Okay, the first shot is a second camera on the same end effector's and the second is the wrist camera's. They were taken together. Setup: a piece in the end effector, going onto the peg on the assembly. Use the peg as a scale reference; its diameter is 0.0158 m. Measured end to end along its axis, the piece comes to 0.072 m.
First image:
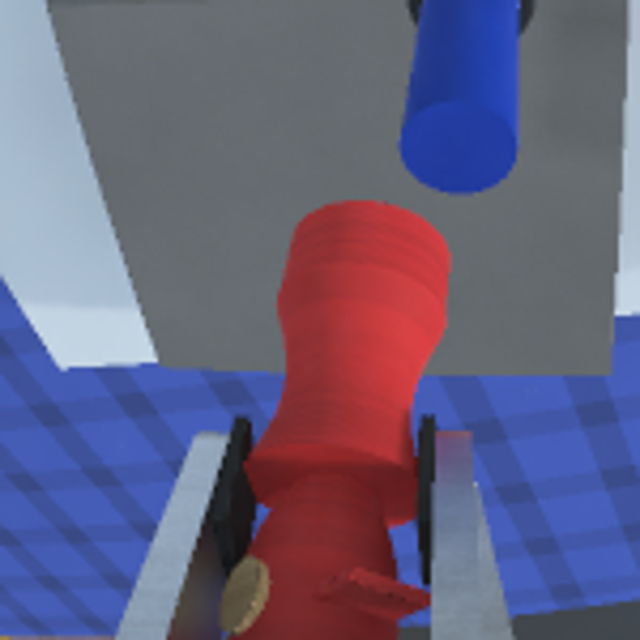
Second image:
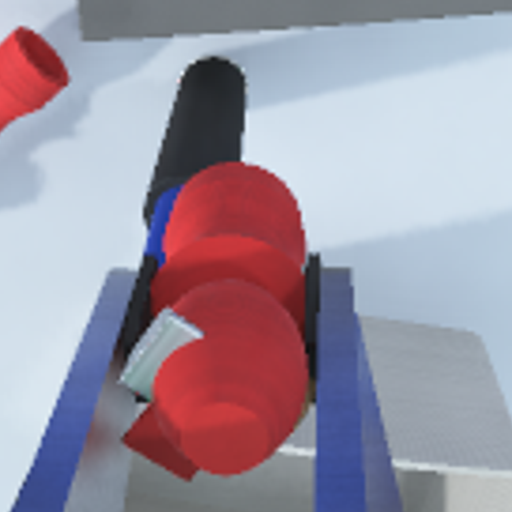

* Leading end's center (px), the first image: (370, 252)
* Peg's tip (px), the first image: (458, 149)
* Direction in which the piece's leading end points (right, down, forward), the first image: [0.06, -0.67, 0.74]
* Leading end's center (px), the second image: (236, 224)
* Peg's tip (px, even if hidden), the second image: (173, 307)
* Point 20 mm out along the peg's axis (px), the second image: (163, 368)
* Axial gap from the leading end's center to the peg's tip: 2 mm
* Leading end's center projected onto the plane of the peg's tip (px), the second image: (236, 220)
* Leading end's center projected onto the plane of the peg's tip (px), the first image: (371, 245)
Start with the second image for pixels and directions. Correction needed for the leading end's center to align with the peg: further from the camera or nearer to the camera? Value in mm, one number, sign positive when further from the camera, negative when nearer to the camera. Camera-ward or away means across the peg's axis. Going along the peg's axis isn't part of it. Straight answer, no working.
20
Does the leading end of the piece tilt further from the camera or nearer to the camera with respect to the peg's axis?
Further
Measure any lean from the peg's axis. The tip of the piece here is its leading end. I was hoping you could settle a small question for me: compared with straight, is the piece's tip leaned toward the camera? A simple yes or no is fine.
No
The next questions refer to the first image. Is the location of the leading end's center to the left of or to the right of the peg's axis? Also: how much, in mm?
Left, 10 mm
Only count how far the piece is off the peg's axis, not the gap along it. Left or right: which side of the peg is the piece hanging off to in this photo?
left
